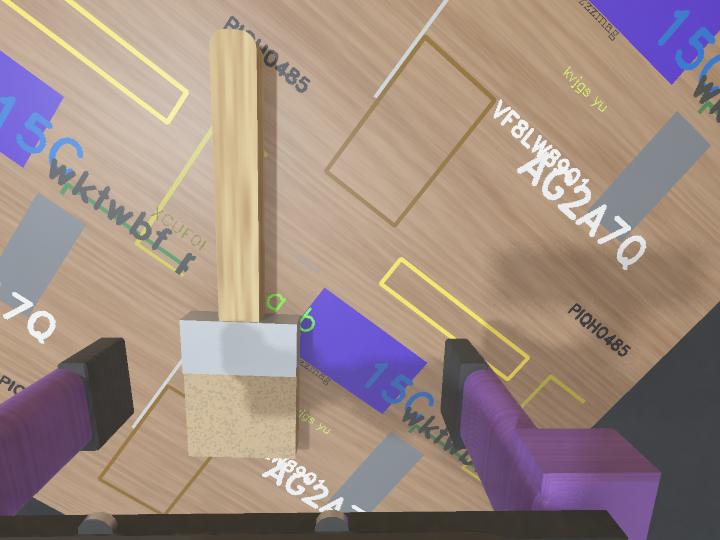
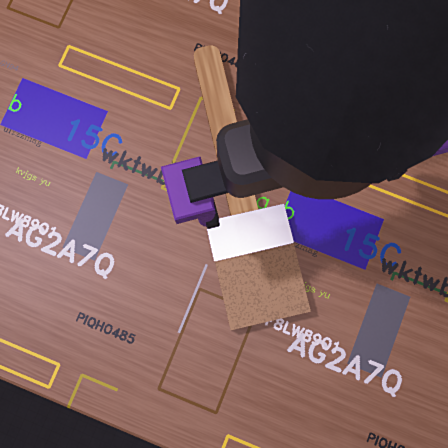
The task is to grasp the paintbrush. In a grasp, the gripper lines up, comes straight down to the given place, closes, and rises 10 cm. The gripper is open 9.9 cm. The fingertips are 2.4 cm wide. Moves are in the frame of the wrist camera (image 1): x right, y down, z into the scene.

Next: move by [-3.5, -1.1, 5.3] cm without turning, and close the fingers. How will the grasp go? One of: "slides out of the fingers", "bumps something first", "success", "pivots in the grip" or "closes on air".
success
